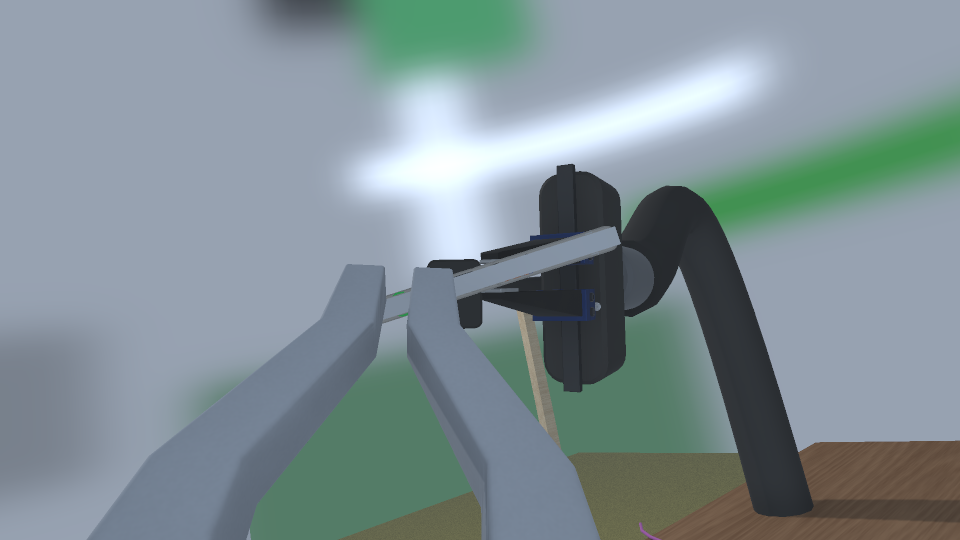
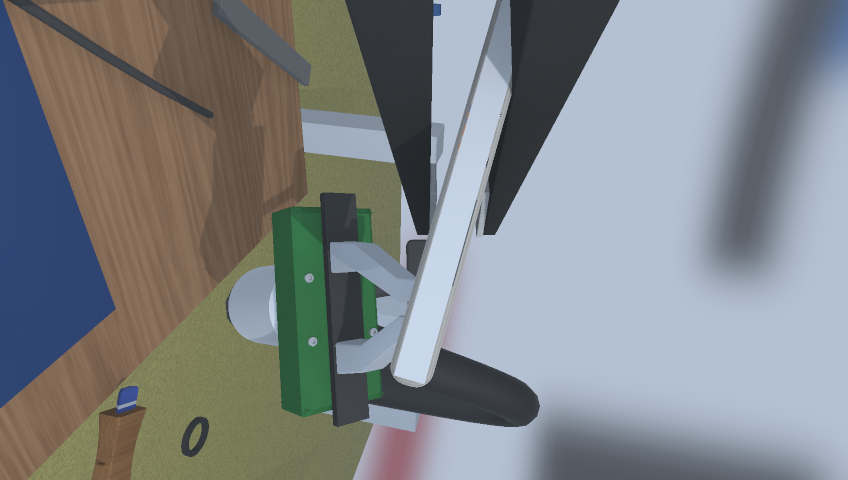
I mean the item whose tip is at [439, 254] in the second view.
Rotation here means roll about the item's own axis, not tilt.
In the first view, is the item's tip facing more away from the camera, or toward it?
toward
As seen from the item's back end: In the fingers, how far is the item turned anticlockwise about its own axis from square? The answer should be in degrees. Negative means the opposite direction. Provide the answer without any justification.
-16
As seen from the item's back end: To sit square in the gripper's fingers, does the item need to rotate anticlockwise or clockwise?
anticlockwise
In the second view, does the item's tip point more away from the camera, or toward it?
away
